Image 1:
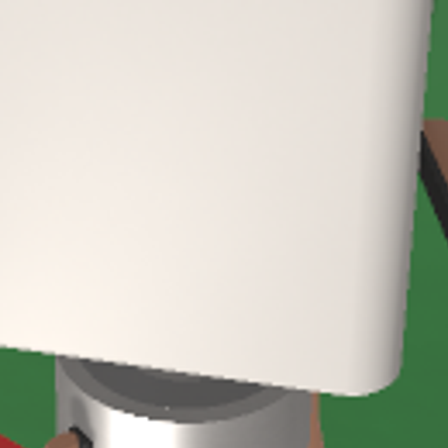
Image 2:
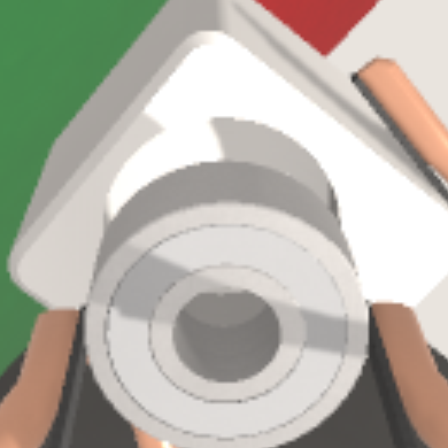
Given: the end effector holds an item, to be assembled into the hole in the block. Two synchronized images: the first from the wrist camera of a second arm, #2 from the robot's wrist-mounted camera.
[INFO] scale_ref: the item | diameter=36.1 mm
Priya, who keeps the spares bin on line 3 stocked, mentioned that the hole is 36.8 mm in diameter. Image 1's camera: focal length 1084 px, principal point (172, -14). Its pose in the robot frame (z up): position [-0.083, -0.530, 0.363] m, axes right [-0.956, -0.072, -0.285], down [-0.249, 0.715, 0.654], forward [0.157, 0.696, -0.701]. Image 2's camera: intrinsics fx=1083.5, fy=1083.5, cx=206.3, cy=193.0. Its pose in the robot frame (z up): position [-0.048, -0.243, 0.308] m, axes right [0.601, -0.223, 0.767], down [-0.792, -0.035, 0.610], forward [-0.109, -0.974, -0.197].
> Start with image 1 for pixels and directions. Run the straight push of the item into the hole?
Yes. It's lined up and straight, so guide it straight in.
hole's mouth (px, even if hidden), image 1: (185, 219)
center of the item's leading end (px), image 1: (184, 334)
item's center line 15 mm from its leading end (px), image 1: (183, 423)
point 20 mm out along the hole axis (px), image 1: (183, 345)
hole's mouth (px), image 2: (221, 230)
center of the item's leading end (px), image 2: (224, 282)
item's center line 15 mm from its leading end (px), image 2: (226, 335)
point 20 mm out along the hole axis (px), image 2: (224, 288)
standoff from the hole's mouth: 18.1 mm
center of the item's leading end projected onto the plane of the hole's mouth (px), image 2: (221, 231)
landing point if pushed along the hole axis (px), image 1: (186, 219)
